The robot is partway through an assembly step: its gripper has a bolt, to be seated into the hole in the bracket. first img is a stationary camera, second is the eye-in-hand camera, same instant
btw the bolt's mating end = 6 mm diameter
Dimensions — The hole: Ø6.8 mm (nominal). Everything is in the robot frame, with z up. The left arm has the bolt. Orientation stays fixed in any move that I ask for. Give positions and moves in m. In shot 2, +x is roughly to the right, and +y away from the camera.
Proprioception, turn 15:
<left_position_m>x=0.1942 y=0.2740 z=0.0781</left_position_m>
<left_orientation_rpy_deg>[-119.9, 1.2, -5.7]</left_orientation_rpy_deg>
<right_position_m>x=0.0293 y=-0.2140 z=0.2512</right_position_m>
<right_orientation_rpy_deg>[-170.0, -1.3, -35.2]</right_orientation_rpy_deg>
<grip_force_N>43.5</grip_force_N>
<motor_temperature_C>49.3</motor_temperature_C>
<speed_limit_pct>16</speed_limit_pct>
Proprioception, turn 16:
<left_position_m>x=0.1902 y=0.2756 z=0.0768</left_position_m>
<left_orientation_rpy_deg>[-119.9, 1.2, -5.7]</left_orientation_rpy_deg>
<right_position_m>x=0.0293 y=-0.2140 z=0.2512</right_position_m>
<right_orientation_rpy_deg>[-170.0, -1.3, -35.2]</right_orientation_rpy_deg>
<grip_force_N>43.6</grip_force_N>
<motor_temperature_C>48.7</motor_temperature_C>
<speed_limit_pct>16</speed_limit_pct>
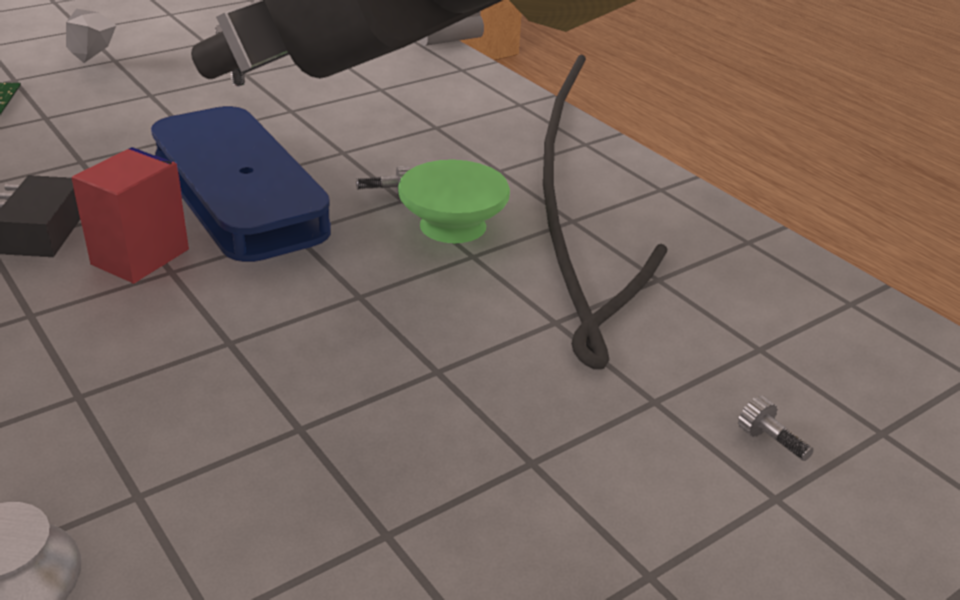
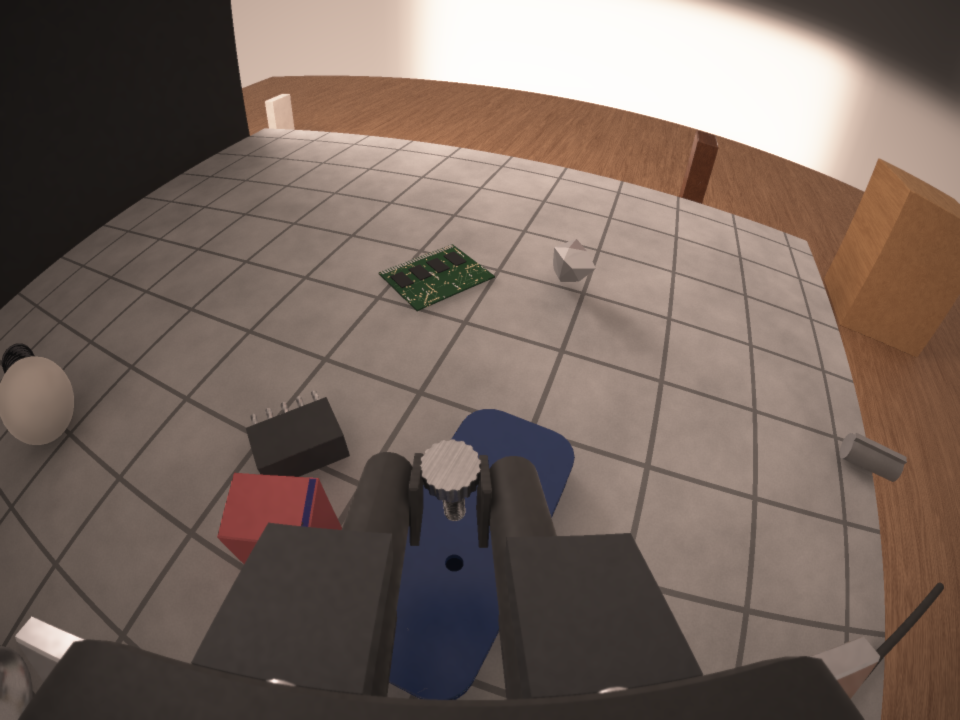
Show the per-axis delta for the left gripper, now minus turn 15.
x=-0.0040 y=0.0016 z=-0.0013

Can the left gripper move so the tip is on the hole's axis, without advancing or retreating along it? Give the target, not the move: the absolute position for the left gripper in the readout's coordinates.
x=0.1899 y=0.2761 z=0.0768

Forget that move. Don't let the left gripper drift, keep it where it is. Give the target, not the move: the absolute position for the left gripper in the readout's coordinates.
x=0.1902 y=0.2756 z=0.0768
